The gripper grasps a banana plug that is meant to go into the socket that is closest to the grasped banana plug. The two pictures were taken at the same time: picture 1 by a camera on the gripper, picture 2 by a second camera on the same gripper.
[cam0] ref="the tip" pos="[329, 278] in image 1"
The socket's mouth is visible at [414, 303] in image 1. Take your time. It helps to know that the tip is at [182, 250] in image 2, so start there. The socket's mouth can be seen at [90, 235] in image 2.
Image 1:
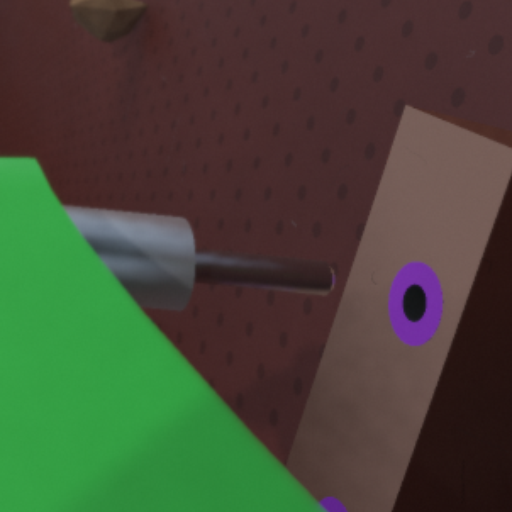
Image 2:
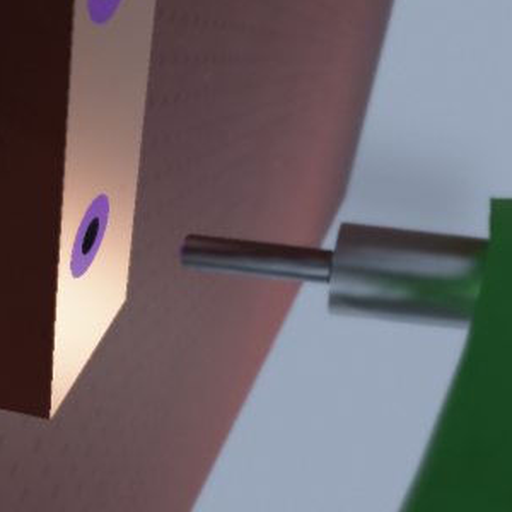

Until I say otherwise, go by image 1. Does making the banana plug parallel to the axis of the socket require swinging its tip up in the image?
No

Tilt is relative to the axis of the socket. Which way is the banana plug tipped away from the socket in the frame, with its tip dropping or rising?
rising

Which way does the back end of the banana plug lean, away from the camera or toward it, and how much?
Away from the camera, 3.5 degrees.

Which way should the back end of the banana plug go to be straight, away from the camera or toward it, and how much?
Toward the camera, 3.5 degrees.

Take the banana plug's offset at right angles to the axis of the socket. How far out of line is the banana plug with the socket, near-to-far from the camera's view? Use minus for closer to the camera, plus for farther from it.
+1 mm

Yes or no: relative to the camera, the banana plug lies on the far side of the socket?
Yes
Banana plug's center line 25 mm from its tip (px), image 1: [121, 257]
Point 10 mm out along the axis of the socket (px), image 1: [335, 284]
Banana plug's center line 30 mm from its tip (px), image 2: [438, 279]
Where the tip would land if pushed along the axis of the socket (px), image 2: [95, 230]
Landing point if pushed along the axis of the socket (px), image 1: [408, 297]
